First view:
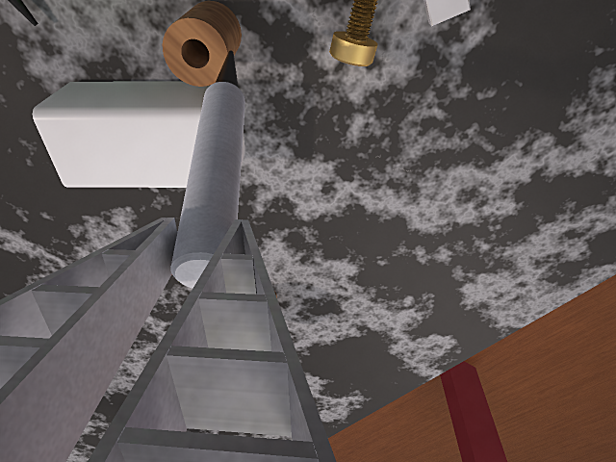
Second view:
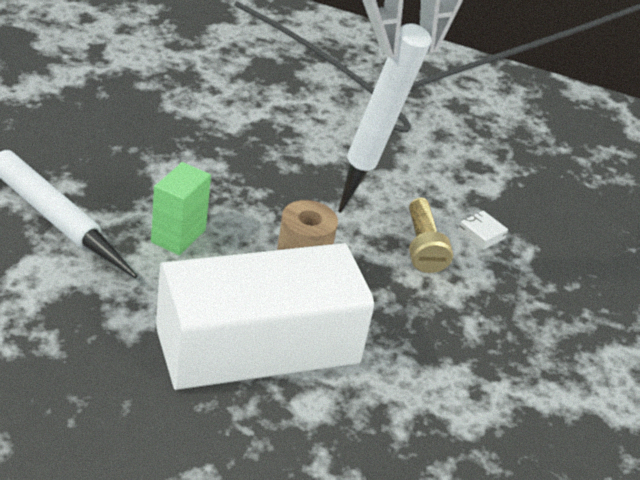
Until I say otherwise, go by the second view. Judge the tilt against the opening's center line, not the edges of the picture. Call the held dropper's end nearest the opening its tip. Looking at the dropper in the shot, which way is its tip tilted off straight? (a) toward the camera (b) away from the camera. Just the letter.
b
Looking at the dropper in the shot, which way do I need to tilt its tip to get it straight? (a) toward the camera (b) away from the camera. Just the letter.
a
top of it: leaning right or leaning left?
right
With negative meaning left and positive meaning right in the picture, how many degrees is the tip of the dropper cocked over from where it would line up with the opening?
-9°
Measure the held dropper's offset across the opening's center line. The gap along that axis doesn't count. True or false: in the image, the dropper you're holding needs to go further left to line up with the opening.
True
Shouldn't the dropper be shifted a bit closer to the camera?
Yes
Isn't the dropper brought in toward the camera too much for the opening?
No
